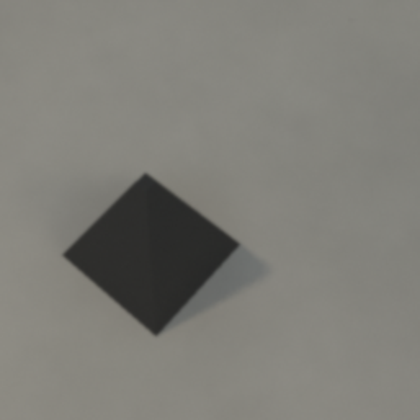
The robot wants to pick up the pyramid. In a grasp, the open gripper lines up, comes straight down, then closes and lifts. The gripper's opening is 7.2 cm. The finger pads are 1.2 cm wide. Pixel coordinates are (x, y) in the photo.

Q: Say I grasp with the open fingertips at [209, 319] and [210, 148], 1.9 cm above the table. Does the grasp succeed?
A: No.
